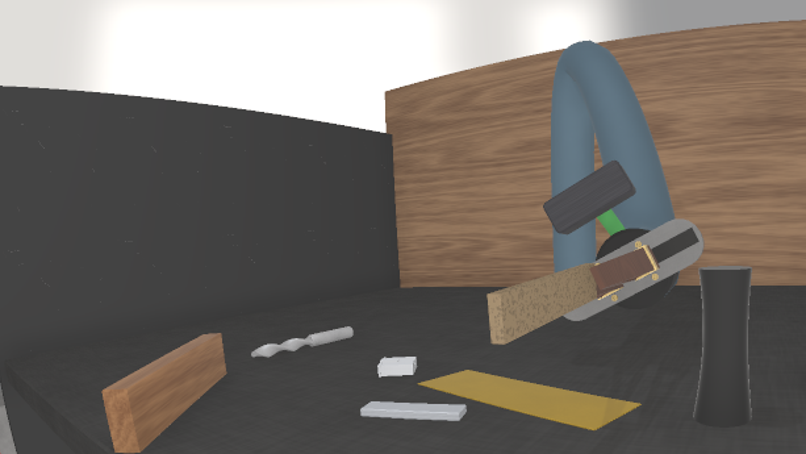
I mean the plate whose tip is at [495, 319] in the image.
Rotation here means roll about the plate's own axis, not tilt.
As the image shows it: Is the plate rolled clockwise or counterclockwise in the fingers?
clockwise
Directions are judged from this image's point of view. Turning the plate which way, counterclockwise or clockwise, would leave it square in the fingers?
counterclockwise
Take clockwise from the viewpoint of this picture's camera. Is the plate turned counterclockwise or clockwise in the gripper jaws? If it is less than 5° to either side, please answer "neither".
clockwise
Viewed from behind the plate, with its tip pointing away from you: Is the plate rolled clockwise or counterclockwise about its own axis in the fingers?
counterclockwise
